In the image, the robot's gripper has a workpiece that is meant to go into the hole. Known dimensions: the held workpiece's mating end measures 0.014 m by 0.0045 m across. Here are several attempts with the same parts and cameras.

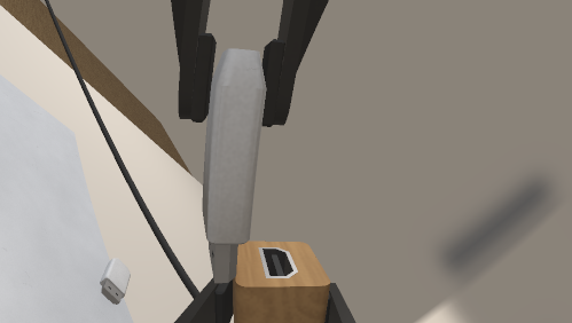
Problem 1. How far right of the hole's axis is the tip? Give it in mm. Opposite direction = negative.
-11.9
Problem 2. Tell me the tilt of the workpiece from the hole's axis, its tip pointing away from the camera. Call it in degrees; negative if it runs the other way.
6
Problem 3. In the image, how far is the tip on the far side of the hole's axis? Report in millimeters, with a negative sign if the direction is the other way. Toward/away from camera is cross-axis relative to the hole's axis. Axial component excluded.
-4.7
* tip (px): (222, 264)
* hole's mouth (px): (277, 261)

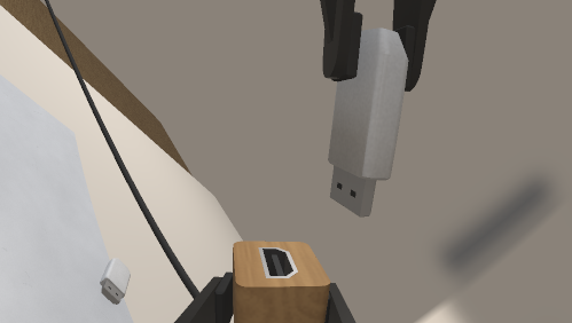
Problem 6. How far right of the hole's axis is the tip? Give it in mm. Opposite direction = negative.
15.5
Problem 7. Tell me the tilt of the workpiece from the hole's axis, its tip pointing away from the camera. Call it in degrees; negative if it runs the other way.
4
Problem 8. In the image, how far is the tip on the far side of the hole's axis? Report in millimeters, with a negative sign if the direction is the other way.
11.4
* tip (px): (351, 206)
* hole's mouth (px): (277, 261)

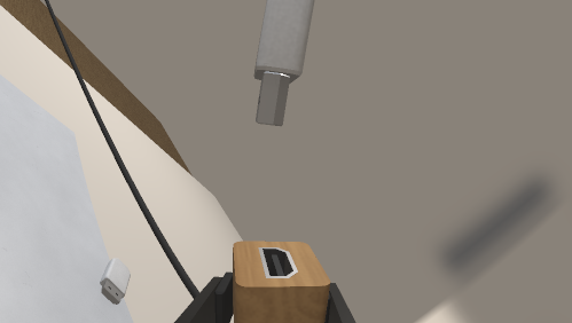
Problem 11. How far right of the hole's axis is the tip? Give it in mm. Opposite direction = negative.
-3.9
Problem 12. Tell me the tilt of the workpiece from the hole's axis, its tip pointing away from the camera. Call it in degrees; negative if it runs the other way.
0
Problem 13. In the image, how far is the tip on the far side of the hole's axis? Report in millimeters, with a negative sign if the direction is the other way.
-4.4
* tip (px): (268, 124)
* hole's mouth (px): (277, 261)
